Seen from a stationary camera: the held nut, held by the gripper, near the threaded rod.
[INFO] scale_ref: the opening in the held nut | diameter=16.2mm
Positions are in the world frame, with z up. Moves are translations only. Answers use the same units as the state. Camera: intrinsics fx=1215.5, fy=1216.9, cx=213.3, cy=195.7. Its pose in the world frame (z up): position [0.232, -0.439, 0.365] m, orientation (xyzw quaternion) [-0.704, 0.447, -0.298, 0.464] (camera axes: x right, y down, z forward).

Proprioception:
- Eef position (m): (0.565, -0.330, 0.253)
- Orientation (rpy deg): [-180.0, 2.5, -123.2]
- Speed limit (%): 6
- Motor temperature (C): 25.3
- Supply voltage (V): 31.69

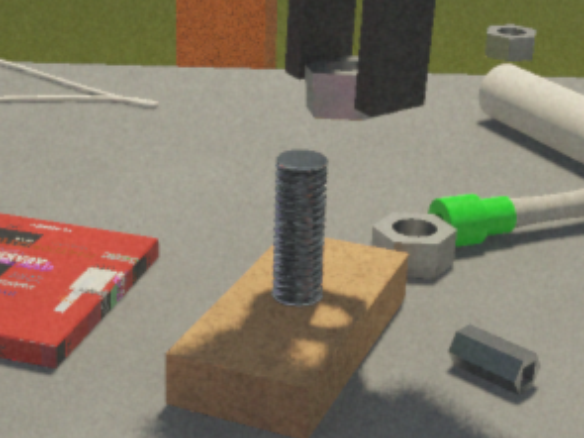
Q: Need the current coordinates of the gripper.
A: (0.565, -0.330, 0.253)
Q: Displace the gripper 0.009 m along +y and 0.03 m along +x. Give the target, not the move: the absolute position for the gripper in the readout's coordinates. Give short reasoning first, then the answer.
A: Now at (0.565, -0.330, 0.253)
Move by (0.030, 0.009, 0.000)
x: 0.565 + 0.030 = 0.595
y: -0.330 + 0.009 = -0.321
z: 0.253 + 0.000 = 0.253
Answer: (0.595, -0.321, 0.253)
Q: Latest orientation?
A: [-180.0, 2.5, -123.2]
